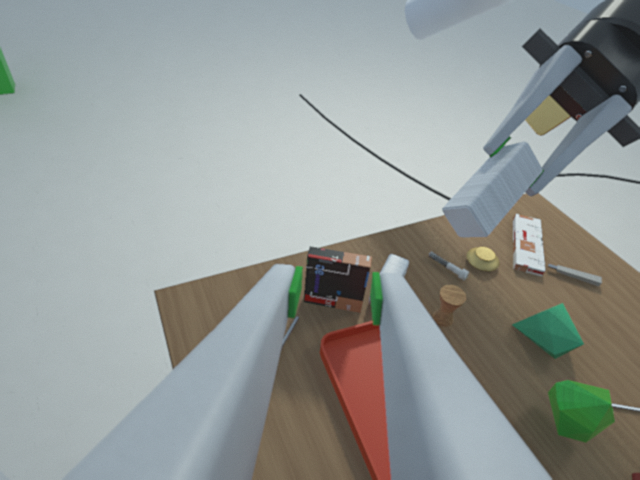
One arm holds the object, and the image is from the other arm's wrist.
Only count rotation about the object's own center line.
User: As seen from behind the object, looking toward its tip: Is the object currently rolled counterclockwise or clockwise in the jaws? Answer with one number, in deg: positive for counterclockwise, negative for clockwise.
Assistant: +19
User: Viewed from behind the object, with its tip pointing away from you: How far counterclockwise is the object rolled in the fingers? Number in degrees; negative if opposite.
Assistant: +19
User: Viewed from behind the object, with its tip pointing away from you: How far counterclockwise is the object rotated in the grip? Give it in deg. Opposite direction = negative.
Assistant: +19
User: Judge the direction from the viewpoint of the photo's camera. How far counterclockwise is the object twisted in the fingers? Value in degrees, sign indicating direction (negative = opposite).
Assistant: -19
